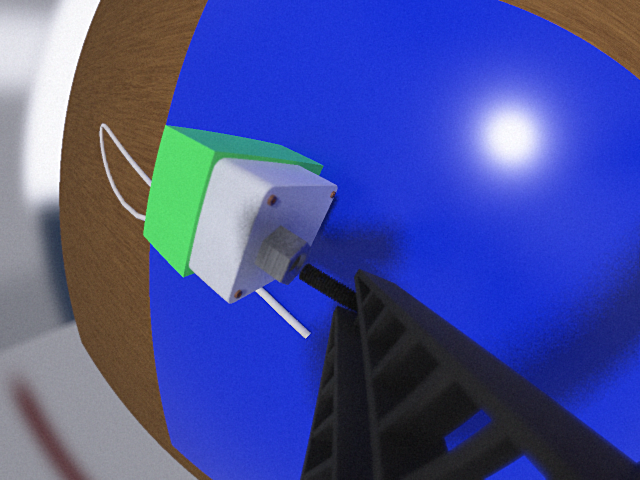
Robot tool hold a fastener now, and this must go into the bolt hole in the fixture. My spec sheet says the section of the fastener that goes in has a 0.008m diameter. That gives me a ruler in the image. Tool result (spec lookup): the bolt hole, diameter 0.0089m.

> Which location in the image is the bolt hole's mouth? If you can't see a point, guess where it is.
(297, 265)
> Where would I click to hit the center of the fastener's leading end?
(304, 271)
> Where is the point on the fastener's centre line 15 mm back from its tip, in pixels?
(334, 289)
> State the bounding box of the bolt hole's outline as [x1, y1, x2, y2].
[290, 256, 304, 274]
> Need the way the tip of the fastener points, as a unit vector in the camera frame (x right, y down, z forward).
[-0.83, -0.46, 0.32]
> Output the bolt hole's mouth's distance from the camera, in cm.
11.0 cm
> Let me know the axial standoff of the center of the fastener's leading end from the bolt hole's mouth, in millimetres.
4
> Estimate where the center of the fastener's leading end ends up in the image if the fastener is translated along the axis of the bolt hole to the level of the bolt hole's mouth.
(297, 266)
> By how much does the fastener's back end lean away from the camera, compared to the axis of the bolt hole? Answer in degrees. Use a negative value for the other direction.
-3.2
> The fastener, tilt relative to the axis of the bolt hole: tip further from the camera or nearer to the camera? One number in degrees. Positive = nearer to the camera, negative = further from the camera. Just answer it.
-3.2
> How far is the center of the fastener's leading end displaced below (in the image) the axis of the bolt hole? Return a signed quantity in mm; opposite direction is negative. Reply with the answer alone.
+1
